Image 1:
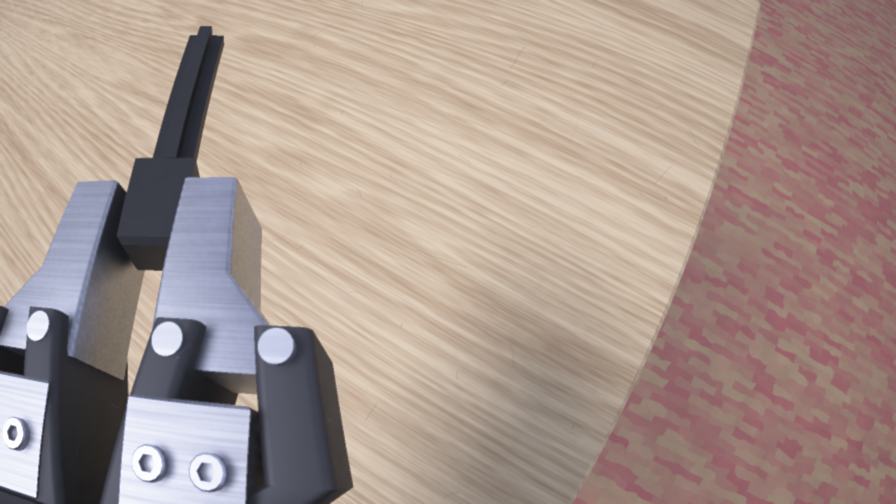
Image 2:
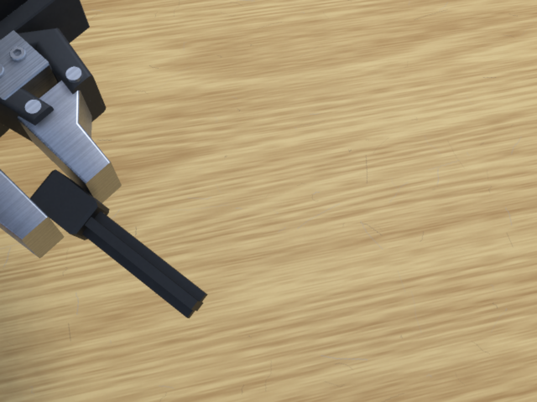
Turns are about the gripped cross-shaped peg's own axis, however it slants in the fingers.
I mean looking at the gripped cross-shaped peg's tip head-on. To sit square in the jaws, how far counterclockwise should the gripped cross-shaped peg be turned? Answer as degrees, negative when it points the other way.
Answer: -12

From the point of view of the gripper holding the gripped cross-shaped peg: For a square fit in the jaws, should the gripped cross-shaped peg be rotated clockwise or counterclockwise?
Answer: counterclockwise

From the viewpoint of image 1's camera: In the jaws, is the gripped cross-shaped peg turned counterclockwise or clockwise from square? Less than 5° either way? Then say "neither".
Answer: clockwise
